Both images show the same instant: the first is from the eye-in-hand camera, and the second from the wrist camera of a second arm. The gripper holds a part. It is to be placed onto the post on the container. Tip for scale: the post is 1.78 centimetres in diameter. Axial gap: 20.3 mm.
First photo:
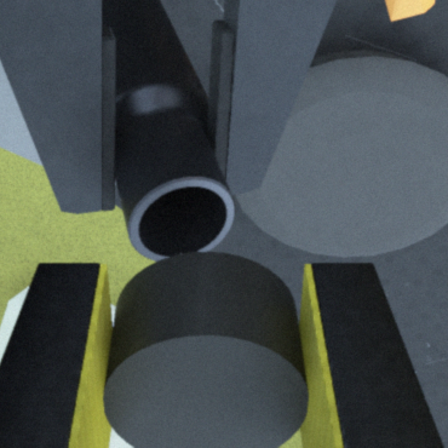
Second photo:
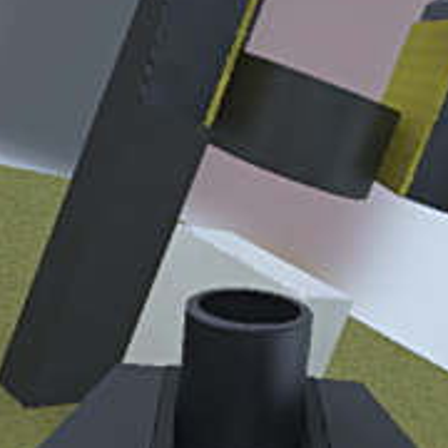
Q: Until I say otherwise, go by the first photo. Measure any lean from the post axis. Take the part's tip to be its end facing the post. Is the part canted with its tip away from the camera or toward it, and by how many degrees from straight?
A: Tip away from the camera, 4°
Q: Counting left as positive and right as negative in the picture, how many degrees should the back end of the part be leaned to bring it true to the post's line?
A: -15°
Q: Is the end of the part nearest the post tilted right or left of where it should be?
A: right
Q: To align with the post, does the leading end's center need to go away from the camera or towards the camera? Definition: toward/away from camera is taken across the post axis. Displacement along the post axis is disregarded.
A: away
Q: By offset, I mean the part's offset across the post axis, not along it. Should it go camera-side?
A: No.
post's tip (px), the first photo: [183, 222]
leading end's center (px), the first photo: [205, 316]
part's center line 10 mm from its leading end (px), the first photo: [205, 388]
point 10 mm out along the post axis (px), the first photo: [199, 270]
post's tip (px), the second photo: [249, 306]
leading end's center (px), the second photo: [281, 166]
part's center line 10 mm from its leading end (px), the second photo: [309, 94]
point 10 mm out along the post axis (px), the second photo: [256, 236]
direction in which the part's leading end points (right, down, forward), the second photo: [-0.36, 0.93, 0.12]
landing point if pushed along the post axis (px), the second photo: [266, 315]
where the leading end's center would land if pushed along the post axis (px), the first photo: [171, 209]
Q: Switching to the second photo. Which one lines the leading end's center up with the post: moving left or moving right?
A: left
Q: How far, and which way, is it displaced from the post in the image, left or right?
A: 2.4 mm right
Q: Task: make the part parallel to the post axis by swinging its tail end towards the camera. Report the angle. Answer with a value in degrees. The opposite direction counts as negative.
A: 2
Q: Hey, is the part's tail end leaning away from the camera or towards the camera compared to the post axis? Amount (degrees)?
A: away, 2°
